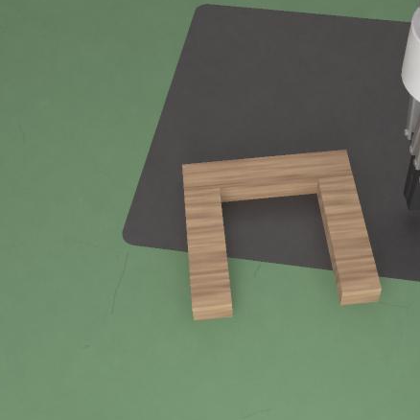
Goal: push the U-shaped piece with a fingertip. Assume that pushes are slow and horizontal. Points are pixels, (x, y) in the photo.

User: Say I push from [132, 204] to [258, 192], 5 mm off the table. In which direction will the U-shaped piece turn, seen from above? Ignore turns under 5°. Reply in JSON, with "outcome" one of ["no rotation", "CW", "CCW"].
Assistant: {"outcome": "CW"}
